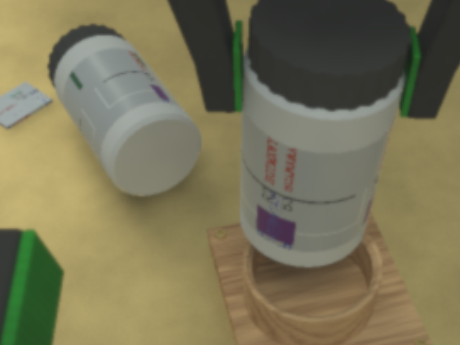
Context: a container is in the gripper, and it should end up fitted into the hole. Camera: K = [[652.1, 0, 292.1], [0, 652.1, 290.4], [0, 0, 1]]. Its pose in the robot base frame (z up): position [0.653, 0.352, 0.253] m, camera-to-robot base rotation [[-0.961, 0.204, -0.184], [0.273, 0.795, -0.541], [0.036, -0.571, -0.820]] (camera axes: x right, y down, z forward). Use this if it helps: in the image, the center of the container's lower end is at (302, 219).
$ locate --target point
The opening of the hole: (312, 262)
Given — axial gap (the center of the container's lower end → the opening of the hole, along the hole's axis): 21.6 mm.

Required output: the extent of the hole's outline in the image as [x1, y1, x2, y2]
[252, 216, 373, 313]

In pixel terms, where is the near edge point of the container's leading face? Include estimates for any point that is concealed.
(298, 265)

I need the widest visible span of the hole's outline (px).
122 px

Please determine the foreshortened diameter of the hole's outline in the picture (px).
96 px

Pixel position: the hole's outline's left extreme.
(252, 257)

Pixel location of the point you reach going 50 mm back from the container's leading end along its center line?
(316, 120)

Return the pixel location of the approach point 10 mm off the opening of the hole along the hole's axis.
(314, 247)

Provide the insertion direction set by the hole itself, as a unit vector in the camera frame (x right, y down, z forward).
[-0.04, 0.57, 0.82]

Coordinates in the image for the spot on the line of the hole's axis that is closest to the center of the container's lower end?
(316, 229)

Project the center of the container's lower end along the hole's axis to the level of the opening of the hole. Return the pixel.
(300, 253)

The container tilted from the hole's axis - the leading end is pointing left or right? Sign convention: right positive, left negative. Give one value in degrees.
-3

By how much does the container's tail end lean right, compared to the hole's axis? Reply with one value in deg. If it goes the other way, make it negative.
3

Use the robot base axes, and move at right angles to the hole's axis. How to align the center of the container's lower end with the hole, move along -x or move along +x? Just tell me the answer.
-x

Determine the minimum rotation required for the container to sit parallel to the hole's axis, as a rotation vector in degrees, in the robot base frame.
[1, 3, 0]

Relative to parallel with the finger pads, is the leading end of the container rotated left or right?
left

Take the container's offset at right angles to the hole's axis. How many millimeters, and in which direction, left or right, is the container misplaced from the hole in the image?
5.6 mm, left

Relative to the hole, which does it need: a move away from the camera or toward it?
toward

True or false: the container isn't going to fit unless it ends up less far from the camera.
True

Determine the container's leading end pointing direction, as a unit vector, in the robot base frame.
[0.04, -0.01, -1.00]
